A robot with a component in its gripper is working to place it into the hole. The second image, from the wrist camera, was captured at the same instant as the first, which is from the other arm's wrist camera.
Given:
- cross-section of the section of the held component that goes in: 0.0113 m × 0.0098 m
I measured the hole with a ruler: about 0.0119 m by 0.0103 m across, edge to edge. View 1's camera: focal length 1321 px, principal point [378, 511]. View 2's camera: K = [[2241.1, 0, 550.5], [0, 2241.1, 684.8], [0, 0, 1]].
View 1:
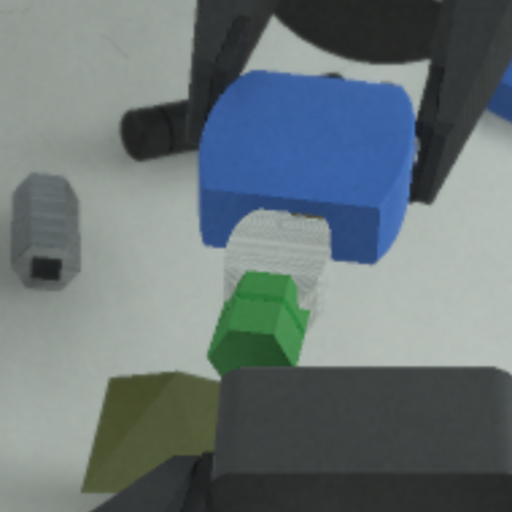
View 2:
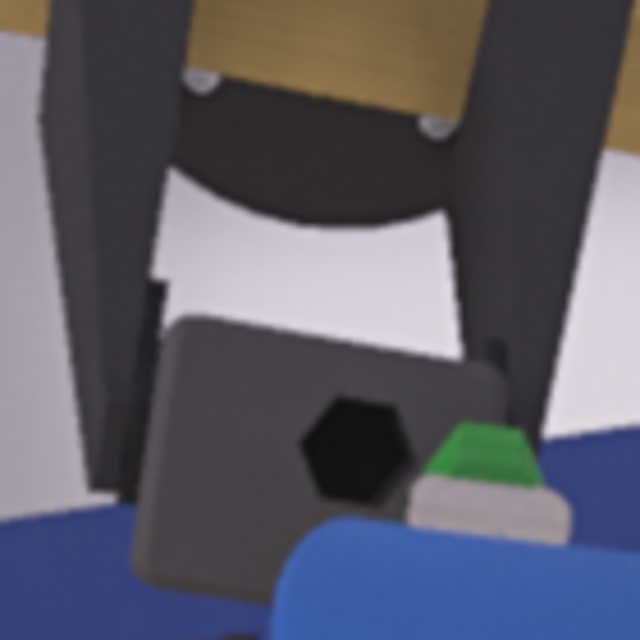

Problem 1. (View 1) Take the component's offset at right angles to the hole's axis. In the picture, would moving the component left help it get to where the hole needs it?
No
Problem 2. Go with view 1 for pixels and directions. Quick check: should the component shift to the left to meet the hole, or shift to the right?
It should shift to the right.
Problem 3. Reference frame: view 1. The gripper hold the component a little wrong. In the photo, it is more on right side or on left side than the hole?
Left side
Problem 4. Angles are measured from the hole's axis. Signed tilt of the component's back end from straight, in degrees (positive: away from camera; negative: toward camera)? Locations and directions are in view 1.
+13.8°
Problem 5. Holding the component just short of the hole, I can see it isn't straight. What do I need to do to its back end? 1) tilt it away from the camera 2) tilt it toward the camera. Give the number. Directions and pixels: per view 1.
2
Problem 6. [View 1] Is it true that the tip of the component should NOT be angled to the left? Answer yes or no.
yes
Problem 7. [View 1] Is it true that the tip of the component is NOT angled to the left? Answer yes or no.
no
